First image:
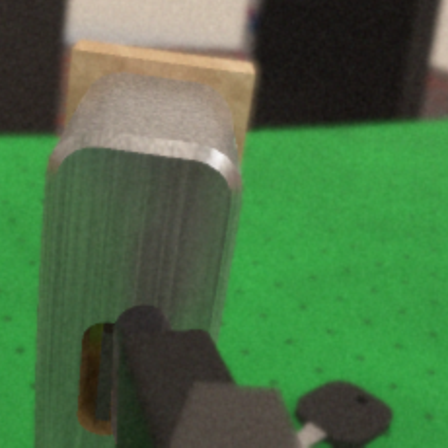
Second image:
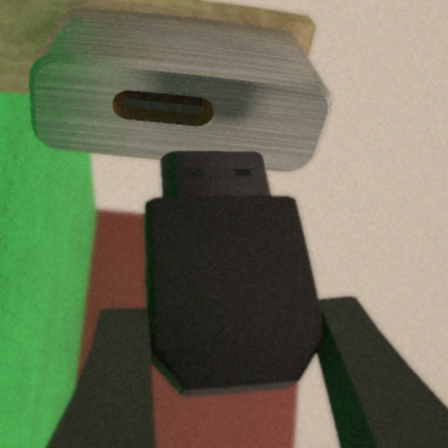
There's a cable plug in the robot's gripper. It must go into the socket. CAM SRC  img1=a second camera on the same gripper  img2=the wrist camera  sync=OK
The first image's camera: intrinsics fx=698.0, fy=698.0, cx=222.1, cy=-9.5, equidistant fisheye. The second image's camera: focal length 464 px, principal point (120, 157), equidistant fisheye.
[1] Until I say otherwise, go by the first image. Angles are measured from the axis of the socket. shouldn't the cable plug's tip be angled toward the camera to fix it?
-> yes
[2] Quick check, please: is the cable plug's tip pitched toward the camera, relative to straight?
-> No
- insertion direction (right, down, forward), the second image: [0.08, -0.60, 0.80]
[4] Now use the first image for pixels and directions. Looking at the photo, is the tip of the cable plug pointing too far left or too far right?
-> It's pointing too far left.
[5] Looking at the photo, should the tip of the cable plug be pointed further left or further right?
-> It should be pointed further right.
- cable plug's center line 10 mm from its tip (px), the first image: (157, 430)
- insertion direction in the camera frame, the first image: [-0.04, -0.13, 0.99]
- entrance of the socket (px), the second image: (163, 108)
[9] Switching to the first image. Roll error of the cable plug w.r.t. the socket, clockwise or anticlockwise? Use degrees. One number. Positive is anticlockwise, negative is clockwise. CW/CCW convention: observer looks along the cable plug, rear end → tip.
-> 3
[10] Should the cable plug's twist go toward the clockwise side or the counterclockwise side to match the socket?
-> clockwise
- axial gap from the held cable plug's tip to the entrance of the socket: 10 mm
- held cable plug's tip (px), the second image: (212, 160)
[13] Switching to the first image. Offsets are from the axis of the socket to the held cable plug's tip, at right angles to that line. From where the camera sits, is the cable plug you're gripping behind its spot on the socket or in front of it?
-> In front
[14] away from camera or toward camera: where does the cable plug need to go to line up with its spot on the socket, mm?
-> away from camera, 10 mm
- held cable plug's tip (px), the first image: (139, 377)
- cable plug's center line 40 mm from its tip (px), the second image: (239, 379)
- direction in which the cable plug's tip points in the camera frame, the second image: [0.00, -0.77, 0.63]
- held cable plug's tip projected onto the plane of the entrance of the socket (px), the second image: (208, 131)
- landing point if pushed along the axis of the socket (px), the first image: (144, 329)
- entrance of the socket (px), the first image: (104, 382)
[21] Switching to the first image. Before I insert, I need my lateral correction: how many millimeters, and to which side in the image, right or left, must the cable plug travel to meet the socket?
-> 4 mm, left
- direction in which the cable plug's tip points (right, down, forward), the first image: [-0.28, -0.06, 0.96]
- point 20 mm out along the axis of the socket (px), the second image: (162, 171)
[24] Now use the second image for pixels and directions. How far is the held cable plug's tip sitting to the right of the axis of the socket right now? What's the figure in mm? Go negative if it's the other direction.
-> 9
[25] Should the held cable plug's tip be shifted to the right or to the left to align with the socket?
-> left
